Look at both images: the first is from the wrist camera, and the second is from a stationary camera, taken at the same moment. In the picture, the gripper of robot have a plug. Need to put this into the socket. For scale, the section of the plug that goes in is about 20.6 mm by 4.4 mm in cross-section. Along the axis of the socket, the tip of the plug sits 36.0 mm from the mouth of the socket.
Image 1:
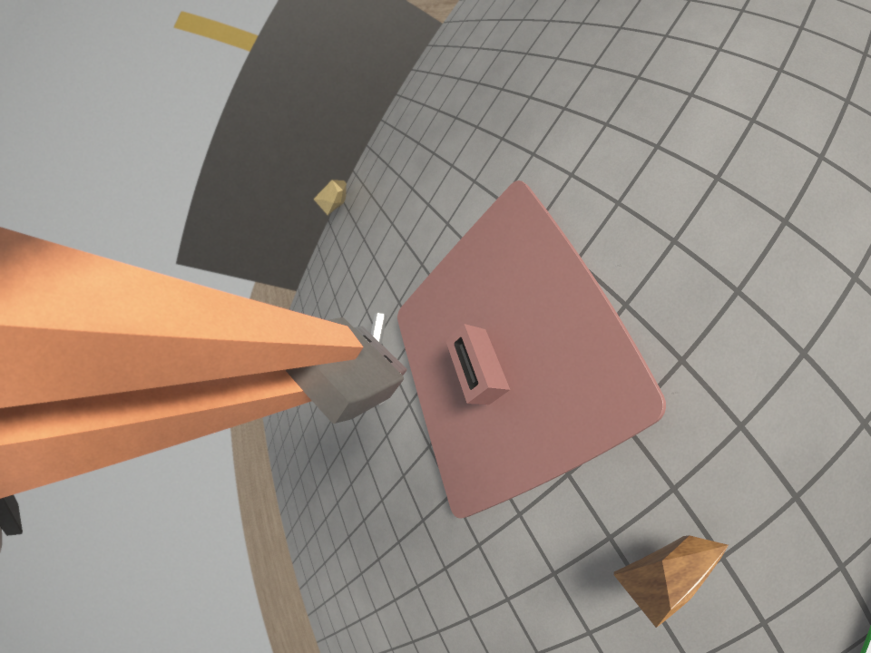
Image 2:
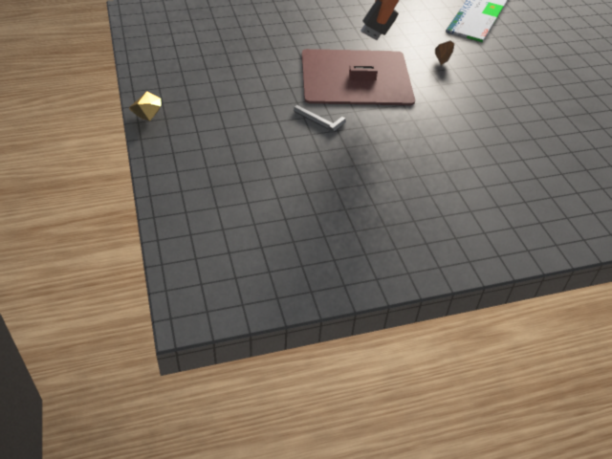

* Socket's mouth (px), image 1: (465, 362)
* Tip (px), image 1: (380, 351)
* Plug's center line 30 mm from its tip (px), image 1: (316, 374)
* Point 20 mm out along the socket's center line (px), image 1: (422, 355)
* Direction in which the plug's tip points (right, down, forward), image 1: [0.41, -0.16, 0.90]
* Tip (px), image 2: (368, 35)
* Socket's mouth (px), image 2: (363, 67)
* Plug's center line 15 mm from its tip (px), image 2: (377, 22)
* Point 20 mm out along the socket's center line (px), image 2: (366, 49)
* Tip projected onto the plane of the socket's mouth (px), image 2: (364, 67)
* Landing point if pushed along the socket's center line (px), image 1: (464, 365)

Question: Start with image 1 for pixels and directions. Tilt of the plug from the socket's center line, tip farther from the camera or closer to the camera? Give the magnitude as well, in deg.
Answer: Farther, 28°

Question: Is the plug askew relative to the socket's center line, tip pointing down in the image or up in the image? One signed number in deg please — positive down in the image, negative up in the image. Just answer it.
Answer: -16

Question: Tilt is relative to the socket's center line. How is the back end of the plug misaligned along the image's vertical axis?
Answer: Tilted down

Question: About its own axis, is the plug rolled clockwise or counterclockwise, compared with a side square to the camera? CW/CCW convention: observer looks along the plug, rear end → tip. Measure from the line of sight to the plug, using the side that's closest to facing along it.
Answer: Counterclockwise

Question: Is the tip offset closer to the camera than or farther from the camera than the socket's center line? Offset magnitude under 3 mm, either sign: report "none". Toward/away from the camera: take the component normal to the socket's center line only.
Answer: none

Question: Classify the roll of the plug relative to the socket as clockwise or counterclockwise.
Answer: Counterclockwise

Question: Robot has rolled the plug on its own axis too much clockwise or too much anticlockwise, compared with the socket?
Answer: anticlockwise

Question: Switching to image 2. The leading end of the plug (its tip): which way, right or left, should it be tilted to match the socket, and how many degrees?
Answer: Right, 27°

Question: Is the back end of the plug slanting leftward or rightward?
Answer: It slants rightward.
